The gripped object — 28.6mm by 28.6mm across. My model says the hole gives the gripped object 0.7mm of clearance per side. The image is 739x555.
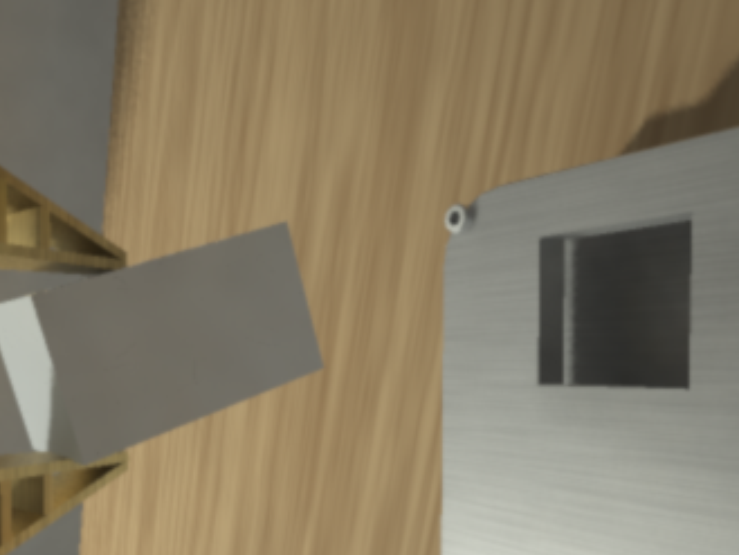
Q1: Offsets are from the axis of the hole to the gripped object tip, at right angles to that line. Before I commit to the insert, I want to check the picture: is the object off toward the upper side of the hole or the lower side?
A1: It's off toward the lower side in the picture.
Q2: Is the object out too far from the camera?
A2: Yes
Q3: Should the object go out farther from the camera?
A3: No
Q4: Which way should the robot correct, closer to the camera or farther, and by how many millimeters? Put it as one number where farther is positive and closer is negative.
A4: -42.5 mm
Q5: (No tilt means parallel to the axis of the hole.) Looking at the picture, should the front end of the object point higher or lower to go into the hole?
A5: lower
